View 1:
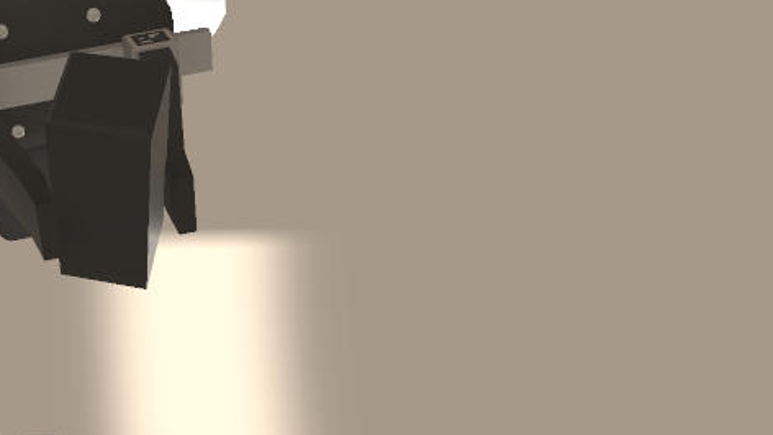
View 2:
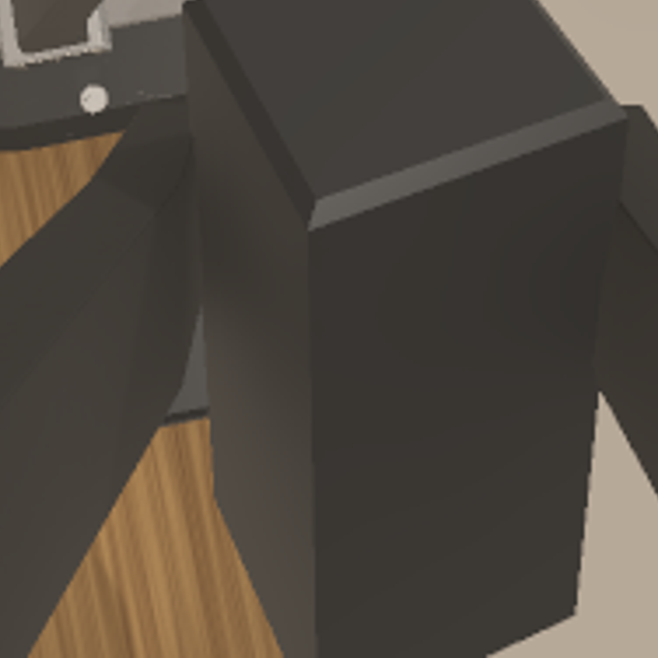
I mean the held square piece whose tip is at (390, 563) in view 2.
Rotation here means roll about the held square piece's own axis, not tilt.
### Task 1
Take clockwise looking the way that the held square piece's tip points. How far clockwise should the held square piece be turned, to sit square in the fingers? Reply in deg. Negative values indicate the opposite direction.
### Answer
+25
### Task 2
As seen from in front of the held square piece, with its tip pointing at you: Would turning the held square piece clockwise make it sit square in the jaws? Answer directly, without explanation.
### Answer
no
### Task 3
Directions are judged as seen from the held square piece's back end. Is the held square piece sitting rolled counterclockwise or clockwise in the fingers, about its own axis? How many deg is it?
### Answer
counterclockwise, 25°
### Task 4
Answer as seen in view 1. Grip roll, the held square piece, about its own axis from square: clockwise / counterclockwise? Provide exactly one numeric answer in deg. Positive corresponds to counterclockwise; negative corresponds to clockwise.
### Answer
-25
